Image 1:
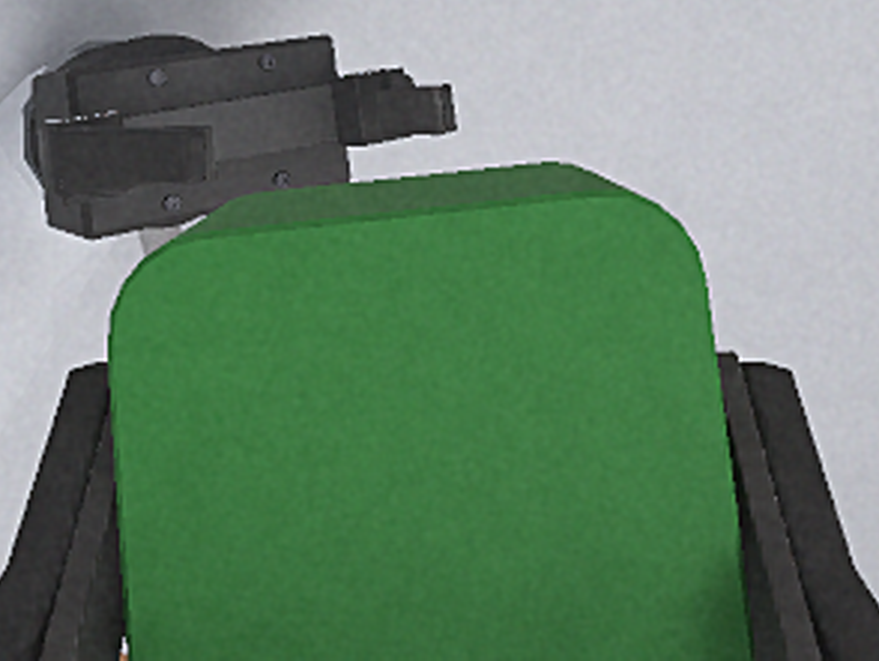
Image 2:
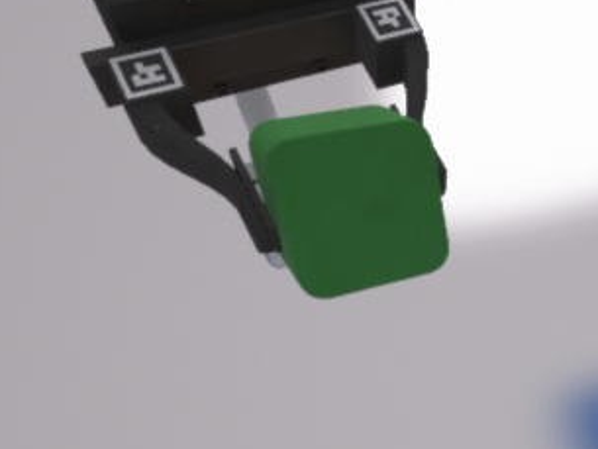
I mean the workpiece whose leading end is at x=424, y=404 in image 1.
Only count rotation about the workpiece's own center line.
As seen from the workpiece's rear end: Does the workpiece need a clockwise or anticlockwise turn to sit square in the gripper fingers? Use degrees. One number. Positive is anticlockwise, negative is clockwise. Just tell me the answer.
-6

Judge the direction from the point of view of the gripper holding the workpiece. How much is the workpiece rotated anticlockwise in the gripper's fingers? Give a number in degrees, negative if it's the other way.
6

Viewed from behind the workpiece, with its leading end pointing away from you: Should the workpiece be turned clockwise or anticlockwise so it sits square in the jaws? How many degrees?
clockwise, 6°

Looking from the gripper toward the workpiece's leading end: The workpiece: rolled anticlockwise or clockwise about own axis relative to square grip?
anticlockwise

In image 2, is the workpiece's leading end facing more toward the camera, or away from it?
toward
